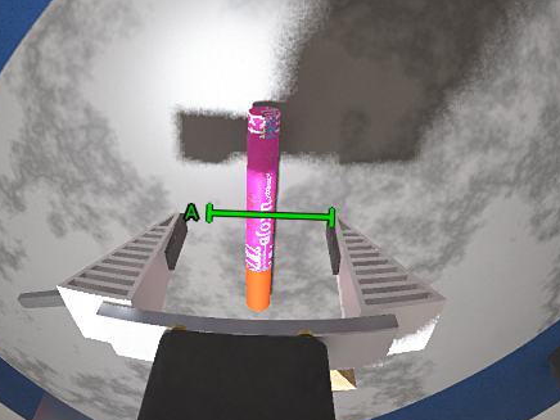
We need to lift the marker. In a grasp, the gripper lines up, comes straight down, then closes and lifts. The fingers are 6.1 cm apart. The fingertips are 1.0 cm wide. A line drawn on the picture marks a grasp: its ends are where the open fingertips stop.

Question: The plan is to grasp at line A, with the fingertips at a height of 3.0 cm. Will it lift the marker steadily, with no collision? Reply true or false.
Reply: false
